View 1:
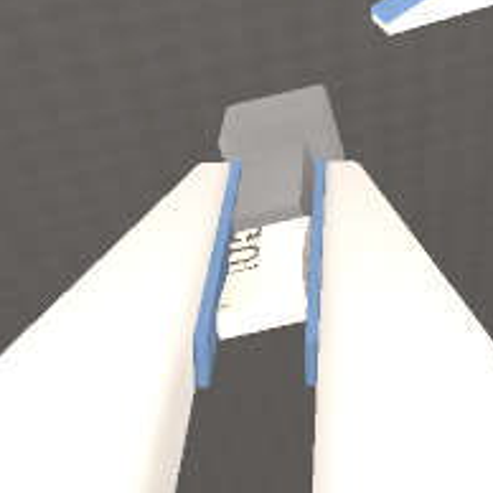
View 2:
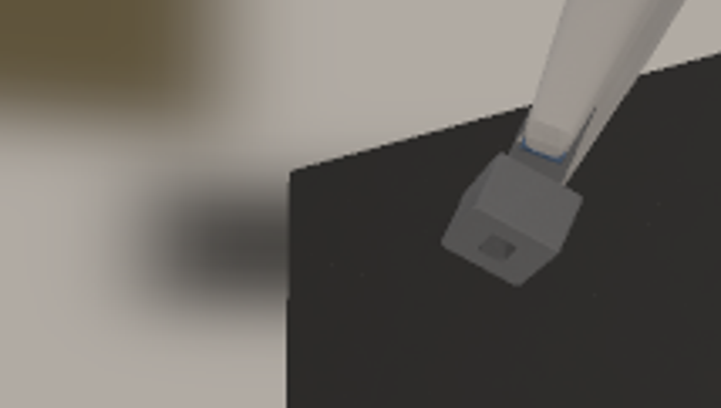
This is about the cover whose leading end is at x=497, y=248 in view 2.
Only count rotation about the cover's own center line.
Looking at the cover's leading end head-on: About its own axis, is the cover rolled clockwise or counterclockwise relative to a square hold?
Clockwise
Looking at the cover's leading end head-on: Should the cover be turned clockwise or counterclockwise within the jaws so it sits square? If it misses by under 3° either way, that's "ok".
Counterclockwise
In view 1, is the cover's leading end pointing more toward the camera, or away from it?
Away
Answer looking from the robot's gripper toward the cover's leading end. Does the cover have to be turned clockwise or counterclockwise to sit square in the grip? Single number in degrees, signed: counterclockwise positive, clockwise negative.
-13.9
